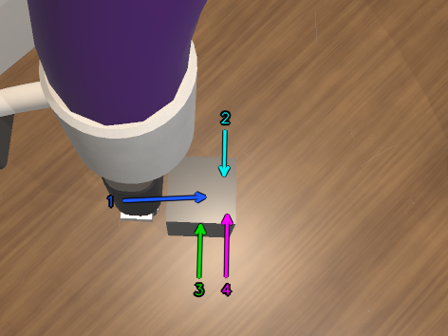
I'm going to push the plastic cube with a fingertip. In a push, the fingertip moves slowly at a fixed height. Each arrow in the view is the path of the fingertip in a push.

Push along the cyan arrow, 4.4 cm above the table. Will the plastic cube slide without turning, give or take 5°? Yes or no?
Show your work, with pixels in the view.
The push goes from (224, 131) to (224, 174).
In the view, it goes mostly down.
The center of mass is at (200, 198). Projected to the push's height, it's at (201, 193).
The push's line passes right of the center of mass.
Pushing down, right of the center of mass, turns it clockwise.
Answer: No
